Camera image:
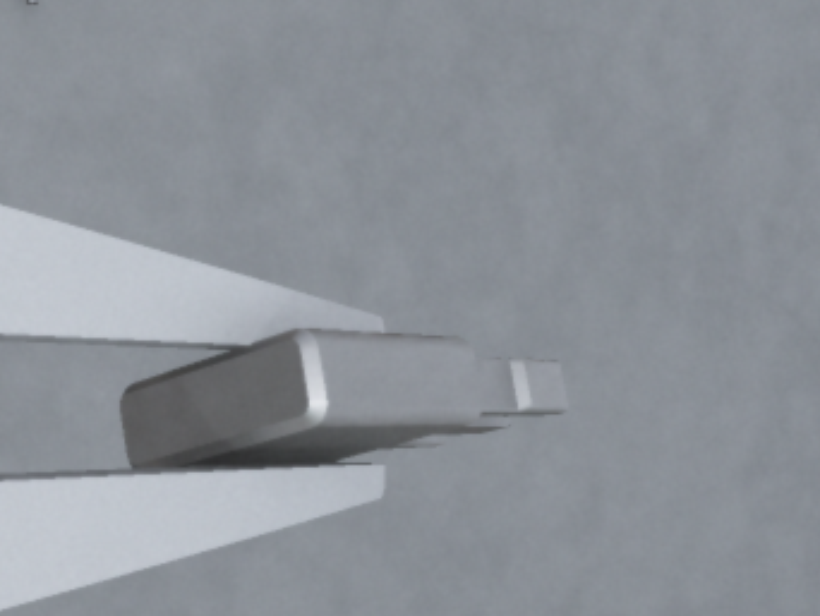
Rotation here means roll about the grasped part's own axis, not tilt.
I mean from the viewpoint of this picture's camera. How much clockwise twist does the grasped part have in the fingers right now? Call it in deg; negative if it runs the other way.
-13
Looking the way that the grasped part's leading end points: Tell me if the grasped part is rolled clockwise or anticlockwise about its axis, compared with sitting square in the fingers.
Anticlockwise
